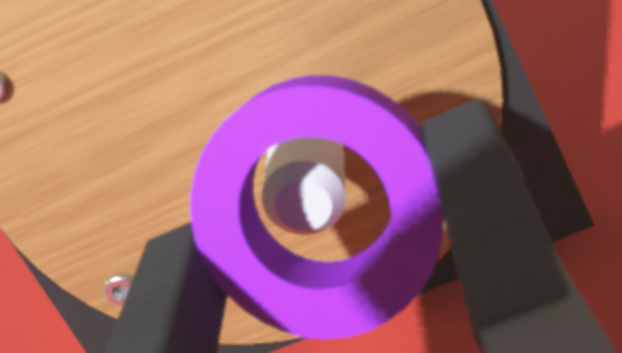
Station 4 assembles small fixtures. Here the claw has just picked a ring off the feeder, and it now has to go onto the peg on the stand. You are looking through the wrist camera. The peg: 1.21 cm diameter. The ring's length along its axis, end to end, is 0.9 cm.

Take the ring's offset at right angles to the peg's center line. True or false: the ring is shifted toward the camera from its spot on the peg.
True
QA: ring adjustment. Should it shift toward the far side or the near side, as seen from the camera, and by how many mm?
Far side, 5.1 mm
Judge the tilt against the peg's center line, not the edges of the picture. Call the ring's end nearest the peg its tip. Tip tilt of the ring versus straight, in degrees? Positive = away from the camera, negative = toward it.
+13°
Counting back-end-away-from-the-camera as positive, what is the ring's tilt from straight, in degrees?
-13 degrees
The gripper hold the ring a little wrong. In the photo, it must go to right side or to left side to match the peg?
Left side
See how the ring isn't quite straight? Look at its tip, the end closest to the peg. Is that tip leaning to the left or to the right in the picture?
Right
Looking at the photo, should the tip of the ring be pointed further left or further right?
It should be pointed further left.
